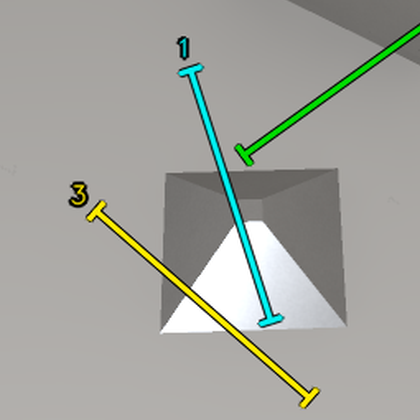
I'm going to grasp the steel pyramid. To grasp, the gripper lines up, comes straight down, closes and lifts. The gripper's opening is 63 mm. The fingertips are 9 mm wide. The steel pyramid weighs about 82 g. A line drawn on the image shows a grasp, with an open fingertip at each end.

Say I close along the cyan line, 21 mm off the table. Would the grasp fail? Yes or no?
Yes
